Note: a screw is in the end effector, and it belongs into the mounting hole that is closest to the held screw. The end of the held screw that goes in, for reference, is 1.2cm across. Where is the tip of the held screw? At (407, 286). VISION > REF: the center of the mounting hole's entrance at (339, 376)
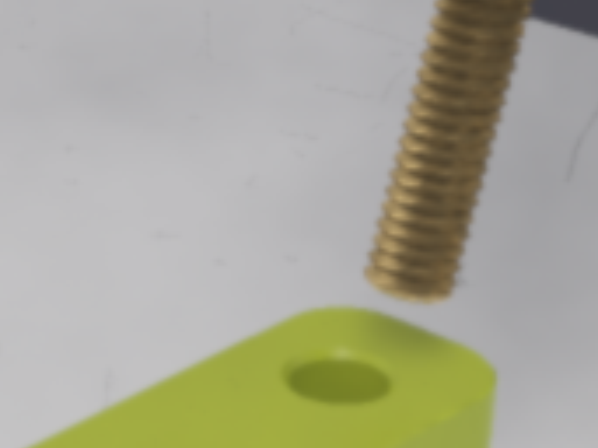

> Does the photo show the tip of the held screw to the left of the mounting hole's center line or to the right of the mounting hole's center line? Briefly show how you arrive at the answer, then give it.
Lower end at (407, 286), mounting hole at (339, 376)
Gap along the axis ≈ 12.8 mm
Pushed straight in, it lands at (400, 373)
Its miss has a component of 60.7 px right
Scale that way ≈ 7.72 px/mm
Offset = 60.7 / 7.72 = 7.9 mm
Final answer: Right
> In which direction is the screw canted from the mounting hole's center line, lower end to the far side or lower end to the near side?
Near side
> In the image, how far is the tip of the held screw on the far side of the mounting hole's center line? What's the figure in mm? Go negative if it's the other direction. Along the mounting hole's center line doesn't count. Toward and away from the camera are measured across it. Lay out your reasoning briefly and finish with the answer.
Lower end at (407, 286), mounting hole at (339, 376)
Gap along the axis ≈ 12.8 mm
Pushed straight in, it lands at (400, 373)
Its miss has a component of 6.9 px to the far side
Scale that way ≈ 3.62 px/mm
Offset = 6.9 / 3.62 = 1.9 mm
Final answer: 1.9
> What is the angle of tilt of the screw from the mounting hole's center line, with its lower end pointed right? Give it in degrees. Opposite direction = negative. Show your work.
Lower end at (407, 286)
30 mm back along its center line: (466, 67)
If it were straight, that would be at (424, 69)
The difference has a component of 42.3 px right
At about 8.23 px/mm, that's 42.3 / 8.23 = 5.1 mm
Its tail end leans asin(5.1 / 30) = 10° that way, so its lower end points left
Final answer: -10
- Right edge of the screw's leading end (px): (451, 295)
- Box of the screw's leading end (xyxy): [363, 267, 451, 305]
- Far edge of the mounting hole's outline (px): (341, 352)
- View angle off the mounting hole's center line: 61 degrees
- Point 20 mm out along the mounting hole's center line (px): (348, 239)
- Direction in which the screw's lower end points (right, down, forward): [-0.15, 0.88, 0.45]
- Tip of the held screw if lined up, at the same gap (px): (345, 289)
